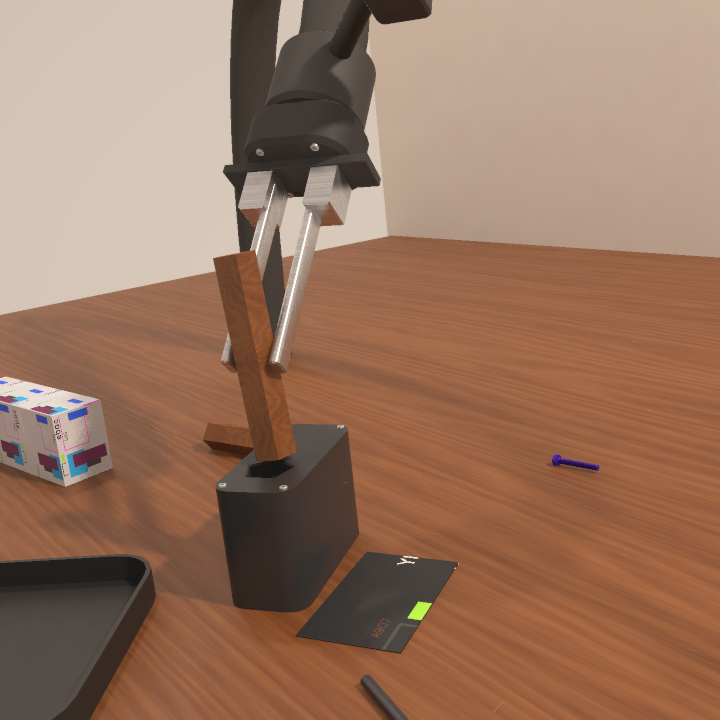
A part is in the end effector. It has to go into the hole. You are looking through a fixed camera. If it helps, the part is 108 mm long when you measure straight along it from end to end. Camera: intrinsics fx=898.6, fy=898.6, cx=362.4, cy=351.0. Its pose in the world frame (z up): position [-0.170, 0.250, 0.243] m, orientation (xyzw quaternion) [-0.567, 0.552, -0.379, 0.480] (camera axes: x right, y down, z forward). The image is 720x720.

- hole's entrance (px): (267, 468)
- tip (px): (275, 455)
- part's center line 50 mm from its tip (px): (256, 363)
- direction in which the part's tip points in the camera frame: [0.19, 0.97, 0.15]
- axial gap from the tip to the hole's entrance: 3.1 mm
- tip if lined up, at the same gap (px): (267, 463)
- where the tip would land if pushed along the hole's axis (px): (276, 460)

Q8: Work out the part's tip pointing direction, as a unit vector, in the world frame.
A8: [-0.09, -0.10, -0.99]

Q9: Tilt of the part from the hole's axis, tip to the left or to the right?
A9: right

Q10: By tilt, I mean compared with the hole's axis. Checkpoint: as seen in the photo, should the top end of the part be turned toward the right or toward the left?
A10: right

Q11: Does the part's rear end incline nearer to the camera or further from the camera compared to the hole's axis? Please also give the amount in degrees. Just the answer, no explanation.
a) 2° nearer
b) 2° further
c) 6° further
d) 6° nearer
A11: c

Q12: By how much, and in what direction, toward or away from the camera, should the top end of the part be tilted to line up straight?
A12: 6° toward the camera

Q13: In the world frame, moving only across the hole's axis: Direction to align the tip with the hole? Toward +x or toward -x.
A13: -x

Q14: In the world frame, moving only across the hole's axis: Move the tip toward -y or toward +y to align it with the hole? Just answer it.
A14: +y

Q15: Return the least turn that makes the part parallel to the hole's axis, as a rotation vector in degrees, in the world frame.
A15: [6, -5, 0]

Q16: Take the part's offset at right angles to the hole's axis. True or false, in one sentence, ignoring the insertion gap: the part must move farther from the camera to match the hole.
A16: False, it must not move farther from the camera.

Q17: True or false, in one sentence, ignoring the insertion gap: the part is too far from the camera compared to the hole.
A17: True, it is too far from the camera.

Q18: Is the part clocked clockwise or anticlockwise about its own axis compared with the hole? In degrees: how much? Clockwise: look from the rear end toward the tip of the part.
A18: clockwise, 4°
